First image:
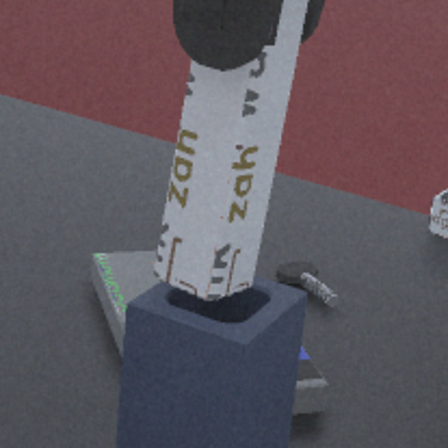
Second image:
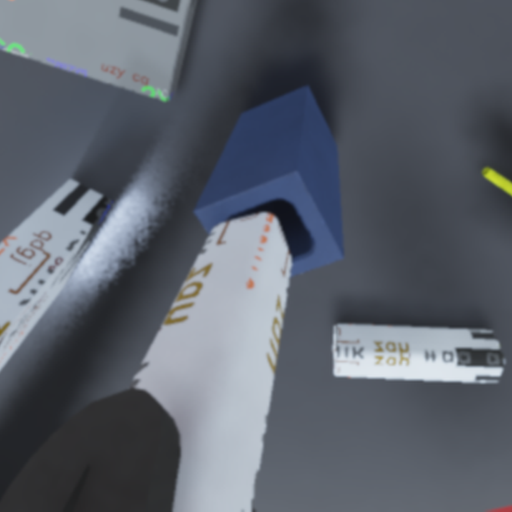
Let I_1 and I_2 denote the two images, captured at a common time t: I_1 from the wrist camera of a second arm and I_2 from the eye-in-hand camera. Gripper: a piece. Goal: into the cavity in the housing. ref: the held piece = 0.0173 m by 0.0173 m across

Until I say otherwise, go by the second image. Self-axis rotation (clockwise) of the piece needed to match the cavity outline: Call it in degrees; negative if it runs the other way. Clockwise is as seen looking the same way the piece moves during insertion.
-7
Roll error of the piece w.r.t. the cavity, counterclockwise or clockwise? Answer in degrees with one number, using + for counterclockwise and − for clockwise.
-7
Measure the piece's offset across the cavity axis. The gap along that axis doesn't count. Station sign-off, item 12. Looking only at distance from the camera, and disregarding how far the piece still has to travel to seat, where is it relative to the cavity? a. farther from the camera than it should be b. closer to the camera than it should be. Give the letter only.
a
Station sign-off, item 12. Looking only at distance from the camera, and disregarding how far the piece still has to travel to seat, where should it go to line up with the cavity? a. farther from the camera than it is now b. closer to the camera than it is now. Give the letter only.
b
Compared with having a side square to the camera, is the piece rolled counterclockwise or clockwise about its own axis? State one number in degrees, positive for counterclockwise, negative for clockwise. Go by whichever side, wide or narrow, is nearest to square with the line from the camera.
35
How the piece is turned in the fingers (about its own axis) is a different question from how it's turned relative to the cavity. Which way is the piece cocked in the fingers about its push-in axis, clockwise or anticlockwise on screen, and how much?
clockwise, 8°
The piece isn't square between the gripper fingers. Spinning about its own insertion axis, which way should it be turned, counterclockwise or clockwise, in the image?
counterclockwise
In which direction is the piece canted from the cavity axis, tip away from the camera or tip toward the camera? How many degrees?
Away, 7°
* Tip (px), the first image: [202, 281]
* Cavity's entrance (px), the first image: [220, 296]
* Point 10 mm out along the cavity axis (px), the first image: [224, 254]
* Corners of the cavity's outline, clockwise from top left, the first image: [161, 299], [205, 269], [277, 293], [236, 325]
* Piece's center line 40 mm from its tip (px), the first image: [236, 104]
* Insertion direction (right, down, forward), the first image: [-0.12, 0.95, 0.27]
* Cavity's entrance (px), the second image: [270, 236]
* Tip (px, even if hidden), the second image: [252, 247]
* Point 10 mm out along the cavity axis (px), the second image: [265, 264]
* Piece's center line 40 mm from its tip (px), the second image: [204, 392]
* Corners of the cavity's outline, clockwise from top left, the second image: [221, 221], [286, 195], [318, 251], [255, 273]
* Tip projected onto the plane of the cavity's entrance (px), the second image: [253, 241]
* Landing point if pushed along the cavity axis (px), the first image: [202, 289]
